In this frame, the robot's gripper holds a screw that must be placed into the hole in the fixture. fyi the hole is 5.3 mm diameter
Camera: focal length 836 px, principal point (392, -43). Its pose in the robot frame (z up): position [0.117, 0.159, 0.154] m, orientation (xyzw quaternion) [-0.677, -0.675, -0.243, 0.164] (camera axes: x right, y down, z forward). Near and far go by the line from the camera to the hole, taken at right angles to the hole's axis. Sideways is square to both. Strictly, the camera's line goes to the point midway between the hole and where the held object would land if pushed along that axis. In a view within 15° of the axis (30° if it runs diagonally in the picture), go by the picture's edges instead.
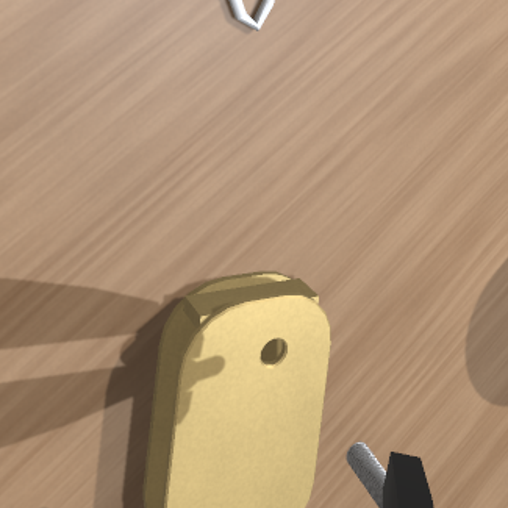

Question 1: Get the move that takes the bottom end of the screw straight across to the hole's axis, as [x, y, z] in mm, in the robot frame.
[0.2, 0.8, 0.0]
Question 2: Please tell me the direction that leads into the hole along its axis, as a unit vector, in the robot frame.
[0.00, 0.00, -1.00]
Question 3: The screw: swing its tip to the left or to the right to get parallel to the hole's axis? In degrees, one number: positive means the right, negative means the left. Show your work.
Tip at (356, 452)
10 mm back along its center line: (386, 494)
If it were straight, that would be at (389, 490)
The difference has a component of 5.0 px to the left
At about 7.1 px/mm, that's 5.0 / 7.1 = 0.7 mm
Its rear end leans asin(0.7 / 10) = 4° that way, so its tip points to the right
Final answer: -4
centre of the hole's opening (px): (273, 353)
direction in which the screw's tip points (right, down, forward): [-0.50, -0.14, 0.85]
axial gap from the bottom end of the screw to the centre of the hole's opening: 33.0 mm
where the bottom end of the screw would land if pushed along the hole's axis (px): (270, 353)
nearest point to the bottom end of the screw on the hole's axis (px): (360, 452)
